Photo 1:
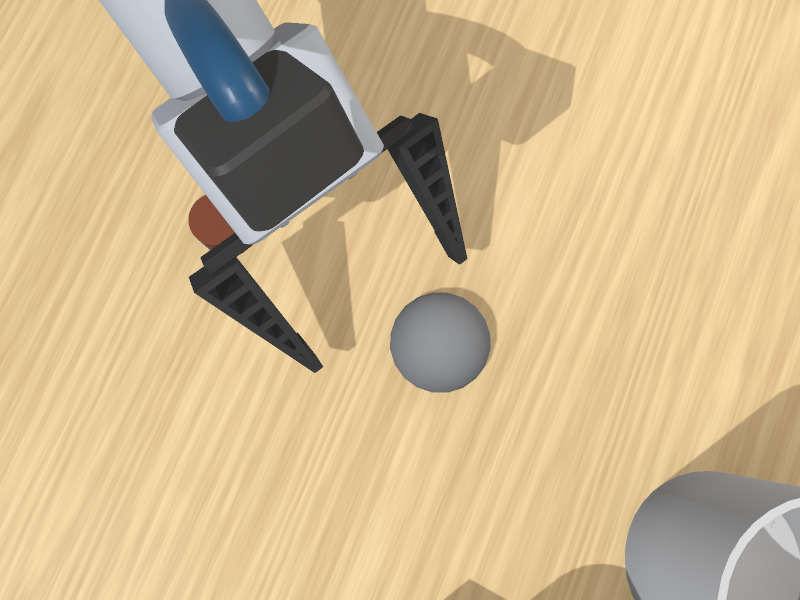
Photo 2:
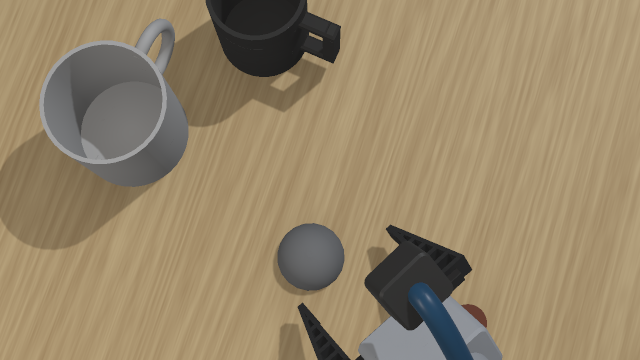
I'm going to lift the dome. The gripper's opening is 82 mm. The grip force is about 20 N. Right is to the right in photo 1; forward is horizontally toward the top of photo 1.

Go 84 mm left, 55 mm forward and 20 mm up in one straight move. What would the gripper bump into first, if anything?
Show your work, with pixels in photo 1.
Path of the gripper's tip: (387, 310) to (209, 189)
Height above the table: 22 mm to 42 mm
Nothing is in the way.
Answer: Nothing
